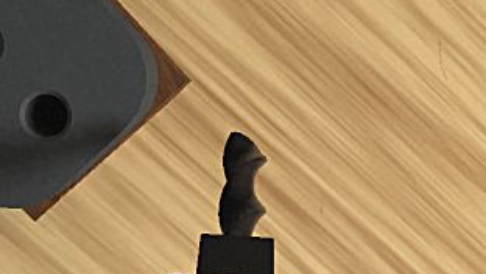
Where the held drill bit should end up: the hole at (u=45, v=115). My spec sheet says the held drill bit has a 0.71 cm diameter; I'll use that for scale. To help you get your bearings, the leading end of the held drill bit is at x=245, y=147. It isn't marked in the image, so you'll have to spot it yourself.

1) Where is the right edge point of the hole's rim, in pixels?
x=67, y=115

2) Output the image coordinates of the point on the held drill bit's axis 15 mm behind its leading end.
x=243, y=188

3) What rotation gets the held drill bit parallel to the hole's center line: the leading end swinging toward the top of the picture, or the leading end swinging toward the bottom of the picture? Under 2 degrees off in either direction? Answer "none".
down

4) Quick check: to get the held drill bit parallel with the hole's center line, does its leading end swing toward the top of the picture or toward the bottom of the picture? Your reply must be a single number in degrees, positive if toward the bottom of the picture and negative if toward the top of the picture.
+21

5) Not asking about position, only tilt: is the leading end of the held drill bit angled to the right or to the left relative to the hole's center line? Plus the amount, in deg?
1 degree right

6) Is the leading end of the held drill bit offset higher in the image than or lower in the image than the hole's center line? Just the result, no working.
lower

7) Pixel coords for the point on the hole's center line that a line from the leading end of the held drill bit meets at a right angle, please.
x=31, y=118

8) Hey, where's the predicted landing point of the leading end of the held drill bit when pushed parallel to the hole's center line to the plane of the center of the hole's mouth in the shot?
x=246, y=142
